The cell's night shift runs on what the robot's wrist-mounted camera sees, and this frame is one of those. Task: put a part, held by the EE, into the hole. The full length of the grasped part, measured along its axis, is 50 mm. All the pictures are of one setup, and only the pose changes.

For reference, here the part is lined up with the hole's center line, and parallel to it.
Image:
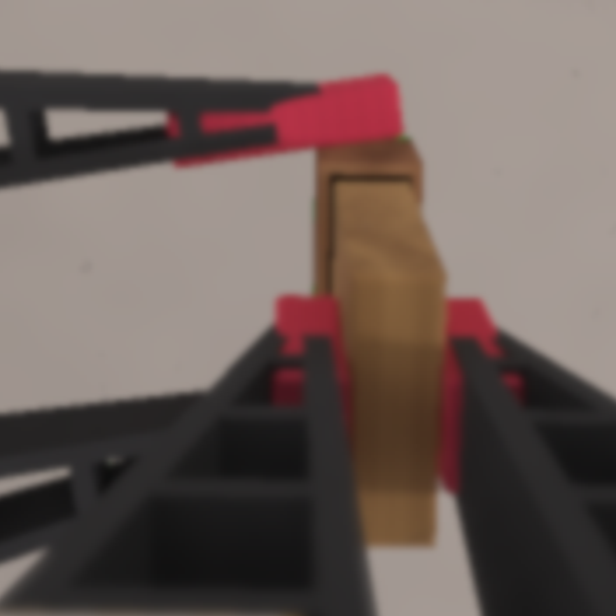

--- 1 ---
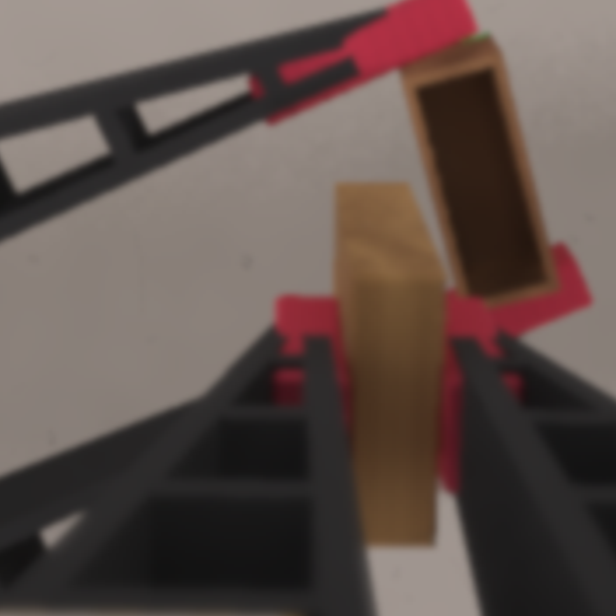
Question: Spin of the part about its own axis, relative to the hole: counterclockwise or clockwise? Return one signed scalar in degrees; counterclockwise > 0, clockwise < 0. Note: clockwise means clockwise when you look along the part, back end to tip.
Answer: -16.5
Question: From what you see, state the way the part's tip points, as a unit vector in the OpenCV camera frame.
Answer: [0.02, -0.25, 0.97]

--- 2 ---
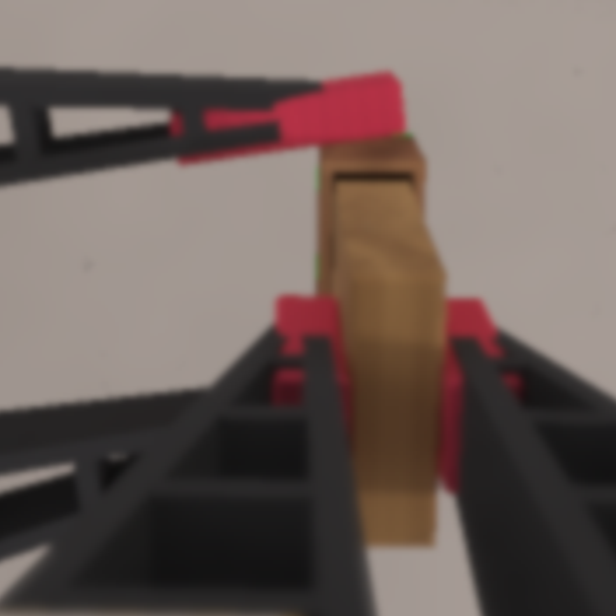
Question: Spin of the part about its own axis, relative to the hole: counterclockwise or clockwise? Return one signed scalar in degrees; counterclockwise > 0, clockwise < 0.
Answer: 0.0
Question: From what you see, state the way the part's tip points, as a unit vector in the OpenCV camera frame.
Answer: [0.02, -0.25, 0.97]

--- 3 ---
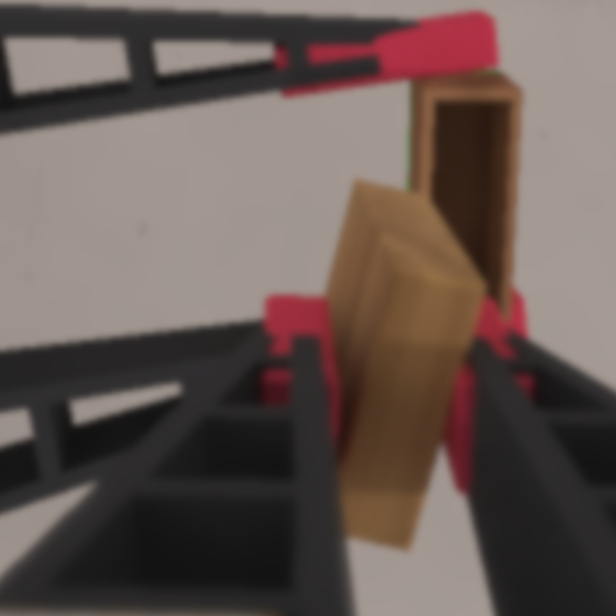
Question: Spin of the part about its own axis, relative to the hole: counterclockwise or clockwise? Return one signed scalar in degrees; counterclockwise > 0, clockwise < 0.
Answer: -13.2
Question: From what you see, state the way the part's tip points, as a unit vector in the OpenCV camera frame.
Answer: [-0.01, -0.24, 0.97]

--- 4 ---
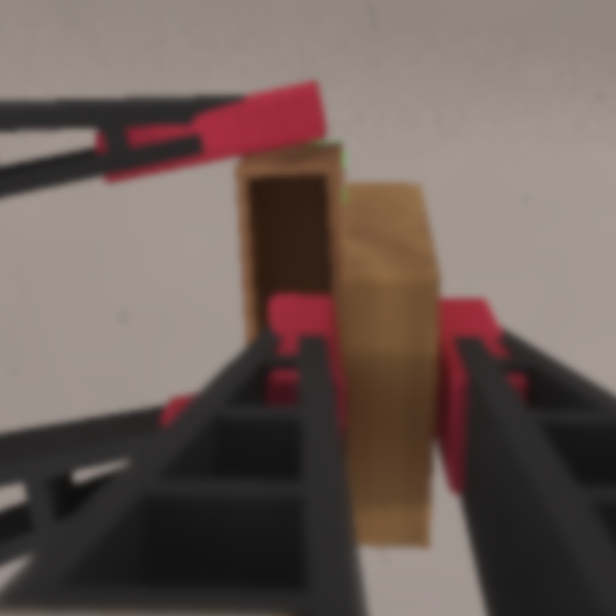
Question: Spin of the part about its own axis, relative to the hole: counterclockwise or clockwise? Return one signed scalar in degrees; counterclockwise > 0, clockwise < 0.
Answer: -4.2
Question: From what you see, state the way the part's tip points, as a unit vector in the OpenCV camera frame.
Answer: [0.07, -0.25, 0.97]

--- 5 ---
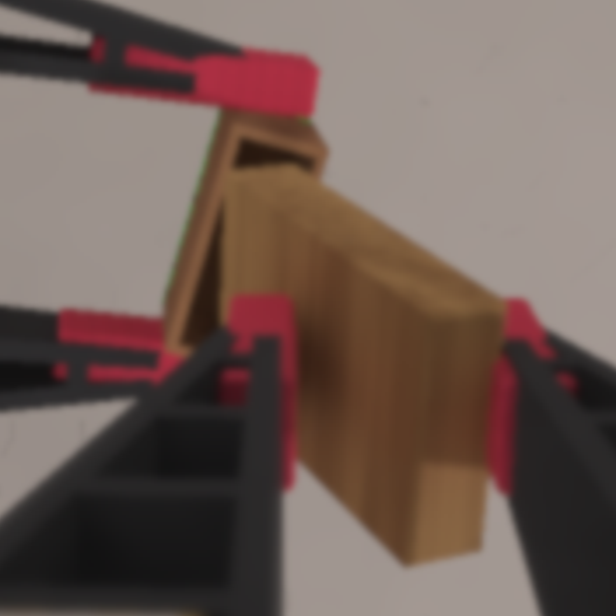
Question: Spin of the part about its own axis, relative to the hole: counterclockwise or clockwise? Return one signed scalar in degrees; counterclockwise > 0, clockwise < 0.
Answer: 16.2
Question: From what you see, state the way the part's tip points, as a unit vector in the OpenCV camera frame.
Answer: [-0.42, -0.35, 0.84]

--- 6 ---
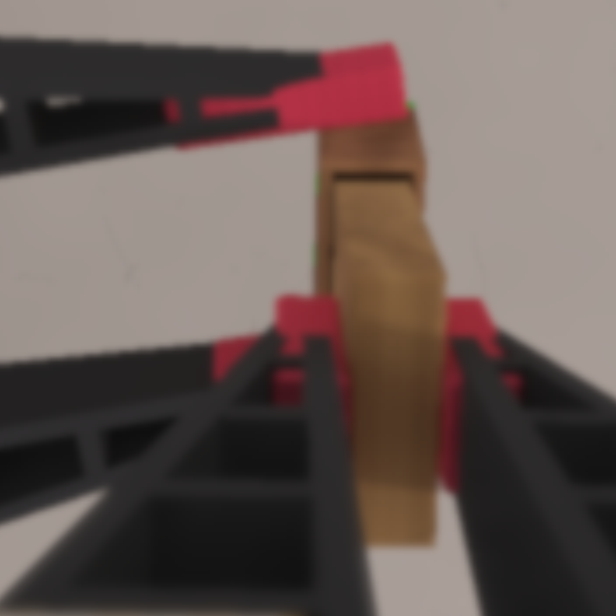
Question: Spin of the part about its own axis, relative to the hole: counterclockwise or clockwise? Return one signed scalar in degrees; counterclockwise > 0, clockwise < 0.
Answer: 0.0
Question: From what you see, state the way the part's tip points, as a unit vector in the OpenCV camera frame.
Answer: [0.02, -0.25, 0.97]

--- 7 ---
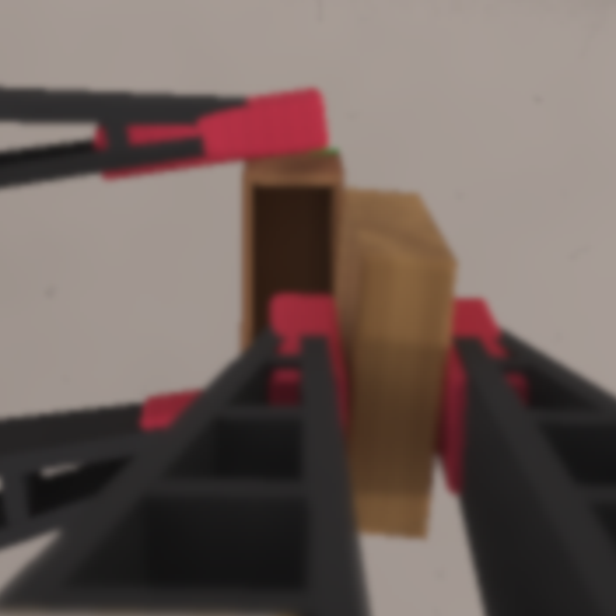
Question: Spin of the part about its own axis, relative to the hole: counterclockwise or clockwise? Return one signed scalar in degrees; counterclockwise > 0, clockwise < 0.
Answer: -4.2
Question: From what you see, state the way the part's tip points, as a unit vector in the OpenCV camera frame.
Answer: [0.03, -0.20, 0.98]
